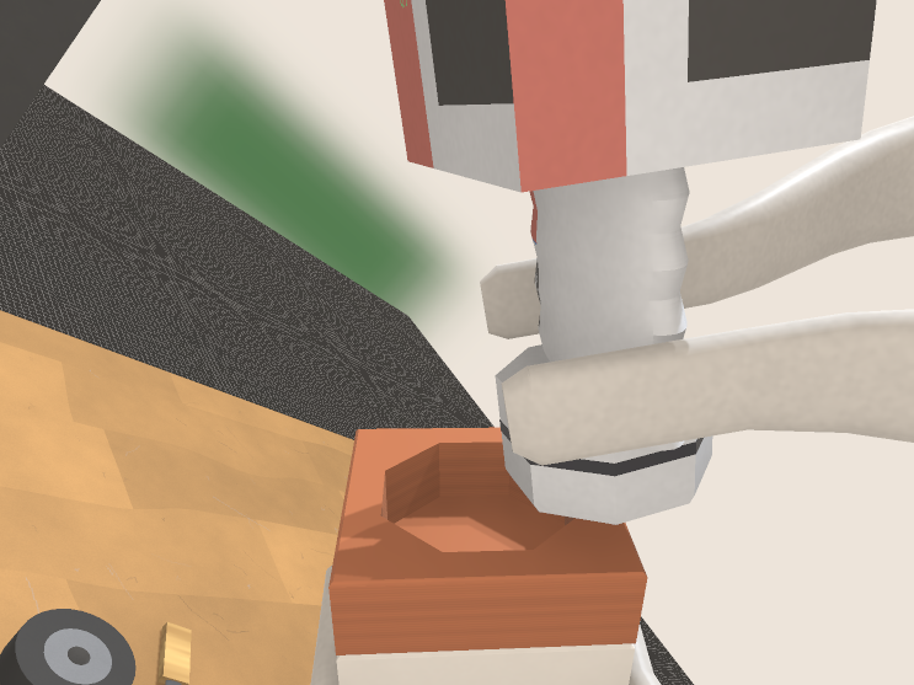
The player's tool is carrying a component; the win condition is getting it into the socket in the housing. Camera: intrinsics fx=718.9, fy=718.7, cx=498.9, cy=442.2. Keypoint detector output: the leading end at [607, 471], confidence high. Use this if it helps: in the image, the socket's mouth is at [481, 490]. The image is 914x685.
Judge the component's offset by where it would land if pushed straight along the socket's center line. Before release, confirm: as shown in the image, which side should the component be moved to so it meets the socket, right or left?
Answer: Left

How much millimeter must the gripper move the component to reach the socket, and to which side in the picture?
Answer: 13.1 mm to the left

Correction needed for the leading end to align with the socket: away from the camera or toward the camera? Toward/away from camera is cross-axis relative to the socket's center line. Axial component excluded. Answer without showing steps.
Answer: Away

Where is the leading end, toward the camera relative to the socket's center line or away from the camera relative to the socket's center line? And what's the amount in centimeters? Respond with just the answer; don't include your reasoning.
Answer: Toward, 0.49 cm

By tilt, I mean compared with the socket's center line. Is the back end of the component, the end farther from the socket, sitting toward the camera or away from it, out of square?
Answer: Away from it

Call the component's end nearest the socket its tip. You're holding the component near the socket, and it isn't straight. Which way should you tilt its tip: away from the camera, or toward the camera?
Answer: away

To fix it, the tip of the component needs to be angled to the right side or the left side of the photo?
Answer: It needs to be angled to the left side.

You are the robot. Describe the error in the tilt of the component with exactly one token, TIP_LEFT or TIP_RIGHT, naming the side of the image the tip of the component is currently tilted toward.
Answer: TIP_RIGHT

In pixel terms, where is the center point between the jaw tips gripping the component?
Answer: [493, 353]

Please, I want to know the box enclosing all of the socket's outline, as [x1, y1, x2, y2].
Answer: [381, 442, 581, 551]

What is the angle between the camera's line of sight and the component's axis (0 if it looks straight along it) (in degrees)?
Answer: 60 deg

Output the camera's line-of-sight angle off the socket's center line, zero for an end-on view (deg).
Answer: 57 deg

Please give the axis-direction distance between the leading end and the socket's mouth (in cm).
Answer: 0.68 cm

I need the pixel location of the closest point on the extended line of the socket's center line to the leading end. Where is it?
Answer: [482, 437]

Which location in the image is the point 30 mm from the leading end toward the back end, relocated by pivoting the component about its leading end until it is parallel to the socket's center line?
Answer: [649, 149]

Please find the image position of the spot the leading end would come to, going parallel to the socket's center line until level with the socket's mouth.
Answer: [600, 526]
